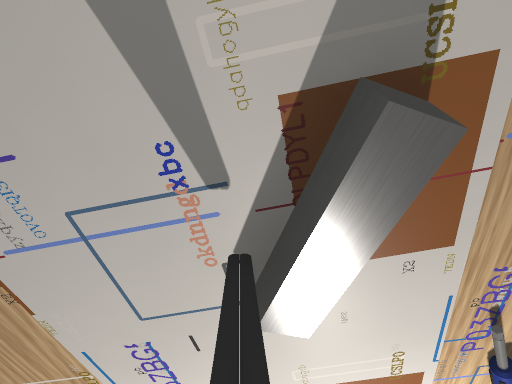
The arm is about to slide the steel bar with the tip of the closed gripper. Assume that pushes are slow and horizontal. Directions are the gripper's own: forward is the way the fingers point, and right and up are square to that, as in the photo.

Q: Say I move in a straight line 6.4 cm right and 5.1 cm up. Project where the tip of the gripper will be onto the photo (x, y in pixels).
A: (409, 160)

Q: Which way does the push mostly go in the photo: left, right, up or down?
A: right

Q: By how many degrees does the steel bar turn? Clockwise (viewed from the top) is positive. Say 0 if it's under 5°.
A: 19

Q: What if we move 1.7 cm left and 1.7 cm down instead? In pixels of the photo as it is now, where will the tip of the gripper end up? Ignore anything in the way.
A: (205, 282)

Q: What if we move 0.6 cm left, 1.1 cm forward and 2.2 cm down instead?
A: (227, 270)
